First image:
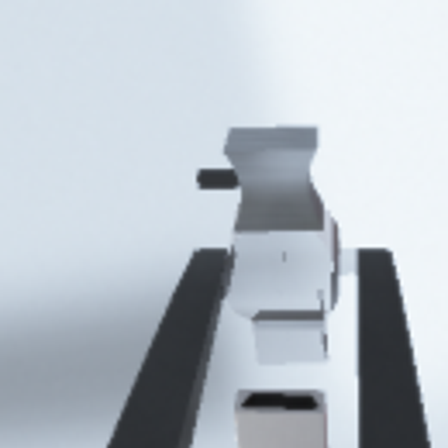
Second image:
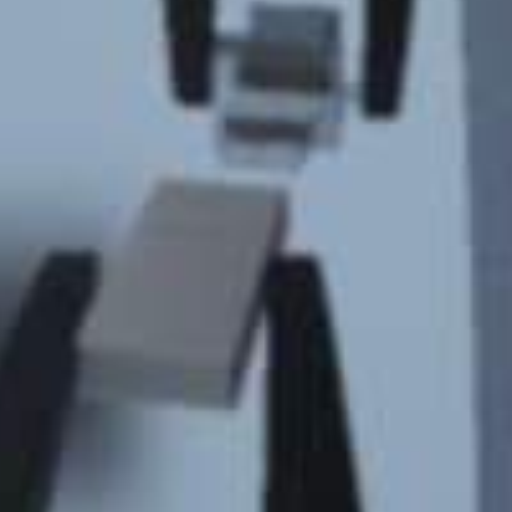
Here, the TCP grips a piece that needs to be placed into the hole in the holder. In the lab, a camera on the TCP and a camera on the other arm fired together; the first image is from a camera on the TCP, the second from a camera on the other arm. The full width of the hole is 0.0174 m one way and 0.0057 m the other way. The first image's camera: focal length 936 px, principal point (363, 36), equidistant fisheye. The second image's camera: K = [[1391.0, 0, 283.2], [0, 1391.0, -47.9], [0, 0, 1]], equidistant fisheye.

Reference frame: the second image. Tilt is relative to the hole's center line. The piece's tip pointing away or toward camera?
away
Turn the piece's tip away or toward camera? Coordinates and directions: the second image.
toward
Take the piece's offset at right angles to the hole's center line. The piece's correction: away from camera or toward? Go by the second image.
Away from the camera.
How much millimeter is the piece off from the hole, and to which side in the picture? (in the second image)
3 mm to the right
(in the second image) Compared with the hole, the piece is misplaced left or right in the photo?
Right
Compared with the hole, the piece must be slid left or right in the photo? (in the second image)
Left
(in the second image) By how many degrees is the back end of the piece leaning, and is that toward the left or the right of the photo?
3°, toward the left.
